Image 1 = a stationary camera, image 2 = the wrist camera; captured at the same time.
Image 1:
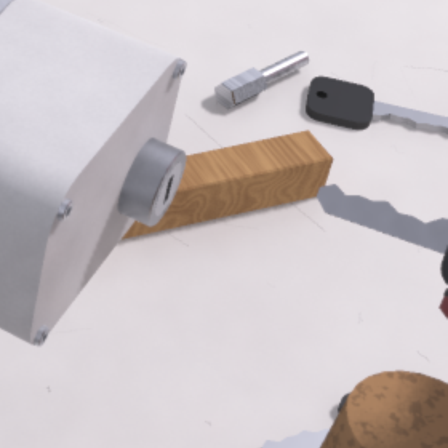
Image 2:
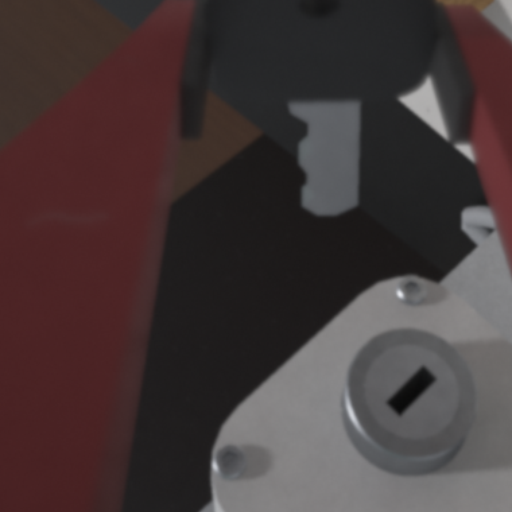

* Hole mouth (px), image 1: (168, 189)
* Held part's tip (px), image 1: (319, 192)
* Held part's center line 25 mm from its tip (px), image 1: (426, 229)
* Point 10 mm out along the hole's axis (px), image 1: (207, 206)
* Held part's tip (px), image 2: (326, 205)
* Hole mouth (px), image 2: (411, 390)
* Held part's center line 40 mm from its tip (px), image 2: (321, 40)
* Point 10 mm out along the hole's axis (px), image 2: (420, 365)
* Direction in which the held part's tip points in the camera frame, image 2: [0.04, 0.57, 0.82]
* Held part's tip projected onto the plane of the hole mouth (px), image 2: (315, 298)
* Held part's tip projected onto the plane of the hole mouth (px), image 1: (203, 143)
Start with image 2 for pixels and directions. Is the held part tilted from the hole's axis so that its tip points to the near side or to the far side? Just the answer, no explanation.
Far side
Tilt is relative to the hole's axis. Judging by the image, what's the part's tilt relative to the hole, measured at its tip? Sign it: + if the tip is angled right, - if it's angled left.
3°
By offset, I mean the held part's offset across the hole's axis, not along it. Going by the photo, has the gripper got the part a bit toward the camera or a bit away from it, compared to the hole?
A bit away from the camera, 11 mm.
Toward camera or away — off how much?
11 mm away from the camera.
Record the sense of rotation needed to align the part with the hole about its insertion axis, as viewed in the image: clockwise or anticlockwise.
anticlockwise
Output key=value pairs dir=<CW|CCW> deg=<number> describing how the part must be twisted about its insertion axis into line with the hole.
dir=CCW deg=44
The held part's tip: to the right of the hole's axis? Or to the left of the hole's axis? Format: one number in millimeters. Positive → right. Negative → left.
-17
